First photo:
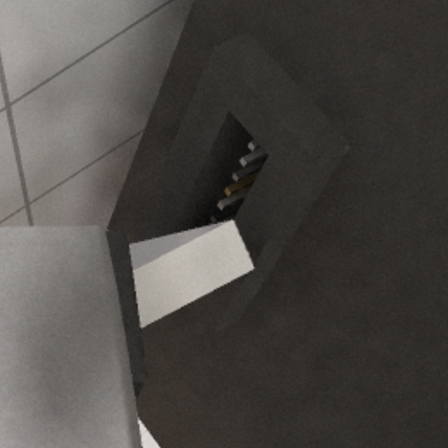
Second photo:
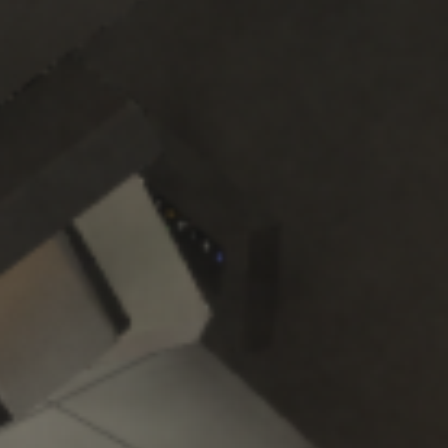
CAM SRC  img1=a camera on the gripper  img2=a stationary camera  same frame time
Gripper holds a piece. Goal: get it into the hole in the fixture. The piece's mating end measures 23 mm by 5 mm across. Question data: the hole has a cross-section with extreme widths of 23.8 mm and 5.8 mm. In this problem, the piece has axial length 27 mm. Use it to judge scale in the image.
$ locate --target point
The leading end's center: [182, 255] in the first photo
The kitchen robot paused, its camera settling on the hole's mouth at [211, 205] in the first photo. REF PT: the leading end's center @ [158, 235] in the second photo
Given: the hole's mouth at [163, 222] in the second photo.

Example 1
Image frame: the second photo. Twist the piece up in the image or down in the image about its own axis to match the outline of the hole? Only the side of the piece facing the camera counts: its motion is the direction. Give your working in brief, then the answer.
Across its leading end, its midline runs from [111, 145] to [206, 327]
Matched to the hole, that would run from [102, 185] to [216, 286]
So it's rolled about 28° down in the image
So: Up
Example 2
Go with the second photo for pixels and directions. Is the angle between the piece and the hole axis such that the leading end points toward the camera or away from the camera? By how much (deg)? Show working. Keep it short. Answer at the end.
If it were straight, the piece would be seen about 63° from end-on
It's seen about 63° from end-on
Its tail end leans 63 - 63 = 0°
So: 0°
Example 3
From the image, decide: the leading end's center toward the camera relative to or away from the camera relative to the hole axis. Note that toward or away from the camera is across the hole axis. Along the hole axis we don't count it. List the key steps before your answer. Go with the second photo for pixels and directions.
The second photo: leading end at [158, 235], hole at [163, 222]
The first photo: leading end at [182, 255], hole at [211, 205]
Let g be the gap along the axis, d the offset away from the second photo's camera, and s the offset downward in the second photo
s ≈ 1.1 mm
In the second photo it looks 0.8 mm out along the axis: 0.89 g + 0.46 d = 0.8
In the first photo it looks 3.2 mm across the axis (down is positive): -0.82 d - 0.57 s = 3.2
Solving: g = 3.3 mm, d = -4.7 mm
So: Toward
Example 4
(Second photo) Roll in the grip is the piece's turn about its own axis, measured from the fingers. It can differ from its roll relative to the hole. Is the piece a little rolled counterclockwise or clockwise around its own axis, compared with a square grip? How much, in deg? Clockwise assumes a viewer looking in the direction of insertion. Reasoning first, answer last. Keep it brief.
Across its leading end, its midline runs from [111, 145] to [206, 327]
Square in the fingers, that would run from [102, 185] to [216, 286]
So it's rolled about 28° clockwise
So: Clockwise, 28°
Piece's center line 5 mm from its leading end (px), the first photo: [142, 276]
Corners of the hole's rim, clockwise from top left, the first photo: [229, 110], [268, 155], [197, 286], [164, 246]
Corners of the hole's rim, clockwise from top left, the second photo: [107, 148], [224, 250], [221, 299], [105, 196]
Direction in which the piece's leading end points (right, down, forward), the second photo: [0.82, -0.22, 0.53]
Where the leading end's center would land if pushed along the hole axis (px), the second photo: [186, 228]
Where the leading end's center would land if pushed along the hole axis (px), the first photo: [209, 241]
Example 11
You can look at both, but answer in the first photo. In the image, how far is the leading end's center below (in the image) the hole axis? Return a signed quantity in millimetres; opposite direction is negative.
3.2
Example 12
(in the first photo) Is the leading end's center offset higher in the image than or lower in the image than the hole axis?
Lower
